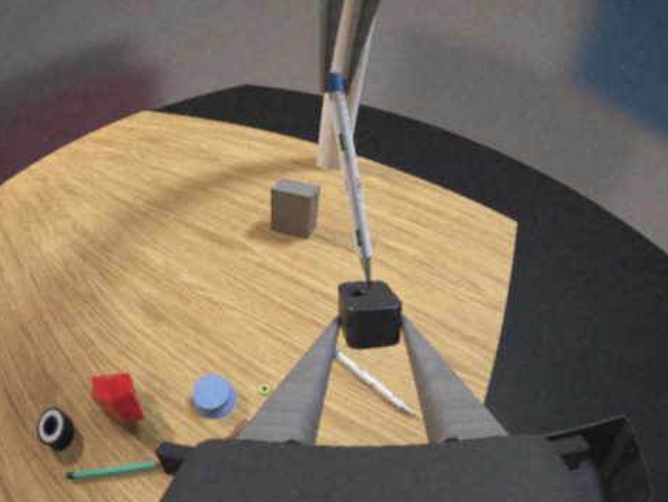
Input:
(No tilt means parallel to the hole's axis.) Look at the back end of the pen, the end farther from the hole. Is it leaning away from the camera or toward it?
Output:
Away

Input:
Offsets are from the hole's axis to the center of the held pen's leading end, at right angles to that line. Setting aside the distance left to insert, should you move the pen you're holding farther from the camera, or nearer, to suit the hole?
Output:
Nearer

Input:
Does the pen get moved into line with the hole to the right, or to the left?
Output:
left

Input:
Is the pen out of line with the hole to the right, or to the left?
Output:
right

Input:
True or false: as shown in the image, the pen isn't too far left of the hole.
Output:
True

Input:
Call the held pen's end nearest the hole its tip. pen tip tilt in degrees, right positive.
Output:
10

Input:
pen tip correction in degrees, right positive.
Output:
-10
